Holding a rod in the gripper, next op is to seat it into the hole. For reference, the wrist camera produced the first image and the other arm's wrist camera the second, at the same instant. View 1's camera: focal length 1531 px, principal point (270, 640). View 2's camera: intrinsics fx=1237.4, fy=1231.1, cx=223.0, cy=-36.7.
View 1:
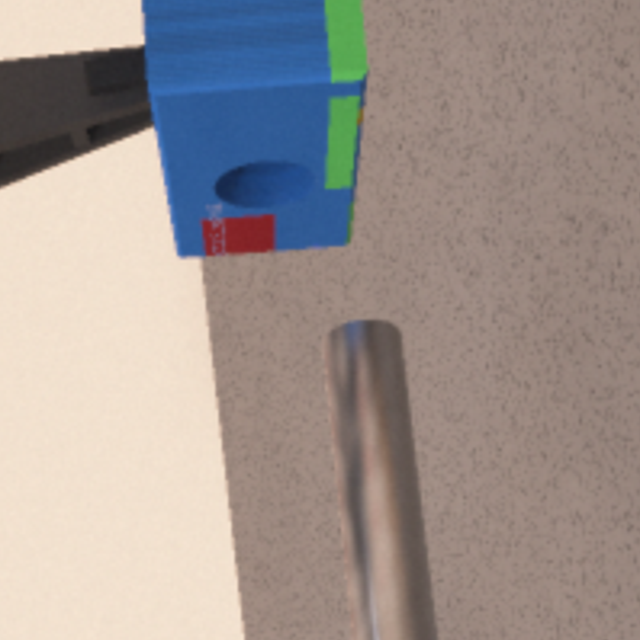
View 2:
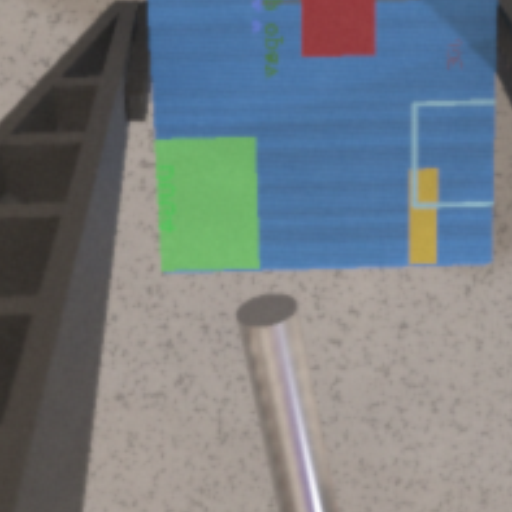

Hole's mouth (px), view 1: (265, 185)
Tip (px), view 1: (362, 339)
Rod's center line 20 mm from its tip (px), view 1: (379, 494)
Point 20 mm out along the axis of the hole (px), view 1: (279, 349)
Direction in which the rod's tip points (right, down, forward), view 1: [-0.08, -0.95, 0.31]
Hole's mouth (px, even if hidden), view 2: (309, 231)
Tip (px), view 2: (266, 309)
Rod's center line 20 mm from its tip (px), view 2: (290, 425)
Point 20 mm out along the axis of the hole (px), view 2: (311, 361)
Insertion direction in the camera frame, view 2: [-0.03, -0.97, -0.24]
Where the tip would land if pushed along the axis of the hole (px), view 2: (263, 201)
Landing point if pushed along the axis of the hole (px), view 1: (349, 201)
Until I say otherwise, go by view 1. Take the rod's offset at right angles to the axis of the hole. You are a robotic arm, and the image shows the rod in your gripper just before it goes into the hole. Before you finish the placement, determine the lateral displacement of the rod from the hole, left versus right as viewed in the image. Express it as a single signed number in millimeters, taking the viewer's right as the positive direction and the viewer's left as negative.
+10 mm
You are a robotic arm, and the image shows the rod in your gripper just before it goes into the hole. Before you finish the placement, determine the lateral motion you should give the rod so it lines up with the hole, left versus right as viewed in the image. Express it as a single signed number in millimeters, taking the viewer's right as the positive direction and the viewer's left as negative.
-10 mm
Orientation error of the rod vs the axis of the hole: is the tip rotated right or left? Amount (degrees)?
Left, 1°
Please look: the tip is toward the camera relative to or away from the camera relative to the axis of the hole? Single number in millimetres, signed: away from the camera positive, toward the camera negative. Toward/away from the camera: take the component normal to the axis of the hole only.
6
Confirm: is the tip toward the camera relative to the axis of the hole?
No
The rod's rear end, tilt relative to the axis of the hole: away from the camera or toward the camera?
Toward
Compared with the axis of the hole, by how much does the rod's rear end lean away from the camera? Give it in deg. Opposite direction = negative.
-9
